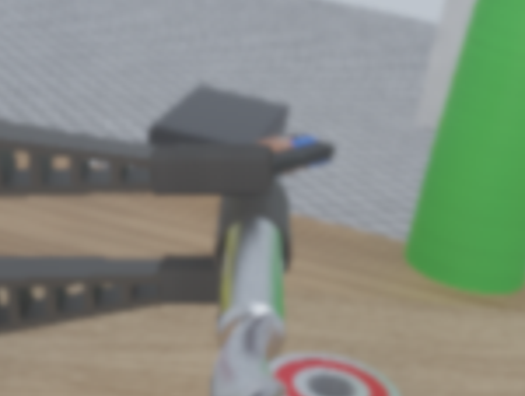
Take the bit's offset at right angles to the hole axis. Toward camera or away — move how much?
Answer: 3 mm away from the camera.

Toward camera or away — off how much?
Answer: 3 mm toward the camera.

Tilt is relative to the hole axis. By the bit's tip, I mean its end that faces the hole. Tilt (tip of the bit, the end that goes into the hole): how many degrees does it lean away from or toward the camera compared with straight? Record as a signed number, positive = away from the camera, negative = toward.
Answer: 3°

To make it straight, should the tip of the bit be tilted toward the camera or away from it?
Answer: The tip should be tilted 3° toward the camera.
